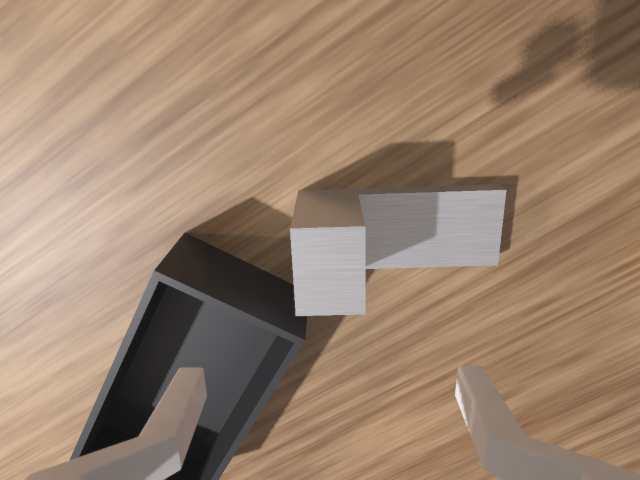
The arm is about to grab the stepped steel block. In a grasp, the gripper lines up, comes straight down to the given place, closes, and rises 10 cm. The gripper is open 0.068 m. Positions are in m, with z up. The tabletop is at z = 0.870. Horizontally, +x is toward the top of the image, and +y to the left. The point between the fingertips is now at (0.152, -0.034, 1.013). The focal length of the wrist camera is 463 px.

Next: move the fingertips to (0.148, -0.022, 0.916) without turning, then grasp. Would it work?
Yes

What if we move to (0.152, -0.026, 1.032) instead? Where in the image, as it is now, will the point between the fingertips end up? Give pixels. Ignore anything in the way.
(296, 435)

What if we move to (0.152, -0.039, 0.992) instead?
(343, 338)

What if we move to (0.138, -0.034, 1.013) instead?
(329, 423)

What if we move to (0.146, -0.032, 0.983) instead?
(321, 338)
